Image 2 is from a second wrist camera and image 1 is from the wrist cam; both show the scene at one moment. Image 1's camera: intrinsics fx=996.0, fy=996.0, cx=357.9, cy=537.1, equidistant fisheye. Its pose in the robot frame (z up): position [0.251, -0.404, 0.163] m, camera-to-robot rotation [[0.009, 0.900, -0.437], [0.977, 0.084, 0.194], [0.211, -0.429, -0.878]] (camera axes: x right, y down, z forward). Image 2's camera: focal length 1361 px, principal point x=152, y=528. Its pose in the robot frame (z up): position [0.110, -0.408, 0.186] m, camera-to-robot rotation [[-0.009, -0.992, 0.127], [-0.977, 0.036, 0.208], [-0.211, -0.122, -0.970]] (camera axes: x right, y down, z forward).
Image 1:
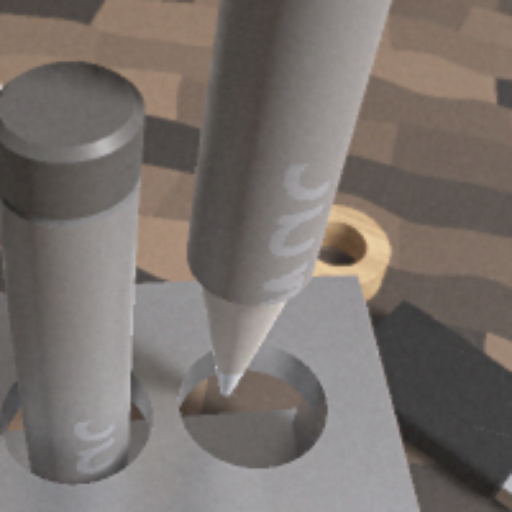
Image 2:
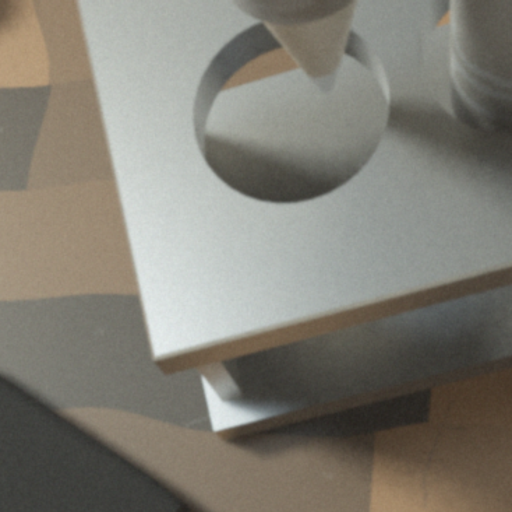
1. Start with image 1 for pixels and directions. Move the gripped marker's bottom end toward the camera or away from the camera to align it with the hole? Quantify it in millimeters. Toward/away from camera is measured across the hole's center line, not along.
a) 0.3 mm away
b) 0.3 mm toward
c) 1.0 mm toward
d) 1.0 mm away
d

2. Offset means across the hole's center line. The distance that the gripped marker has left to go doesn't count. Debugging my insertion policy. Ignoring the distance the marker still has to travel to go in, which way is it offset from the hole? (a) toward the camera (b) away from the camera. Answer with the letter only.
a

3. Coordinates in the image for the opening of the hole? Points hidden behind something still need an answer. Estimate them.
x=253, y=403

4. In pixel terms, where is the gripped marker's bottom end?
x=225, y=391

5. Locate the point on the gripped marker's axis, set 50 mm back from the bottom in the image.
x=280, y=110

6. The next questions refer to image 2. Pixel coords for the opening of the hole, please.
x=289, y=108

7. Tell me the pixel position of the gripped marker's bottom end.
x=326, y=86

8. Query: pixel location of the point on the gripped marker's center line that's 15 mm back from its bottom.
x=312, y=16

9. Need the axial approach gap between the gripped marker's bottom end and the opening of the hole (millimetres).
3.0 mm

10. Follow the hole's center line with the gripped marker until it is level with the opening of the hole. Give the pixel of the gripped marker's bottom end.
x=328, y=99

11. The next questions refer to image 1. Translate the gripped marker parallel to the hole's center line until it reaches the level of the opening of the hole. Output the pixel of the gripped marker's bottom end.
x=223, y=403
